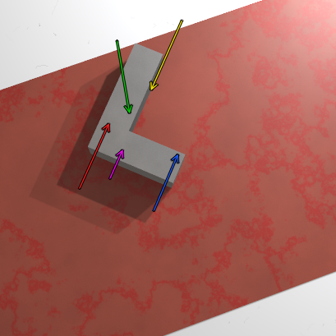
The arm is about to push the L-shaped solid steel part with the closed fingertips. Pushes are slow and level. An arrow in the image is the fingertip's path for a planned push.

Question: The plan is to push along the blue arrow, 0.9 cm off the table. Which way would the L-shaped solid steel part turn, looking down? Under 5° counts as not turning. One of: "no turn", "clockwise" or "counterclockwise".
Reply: counterclockwise
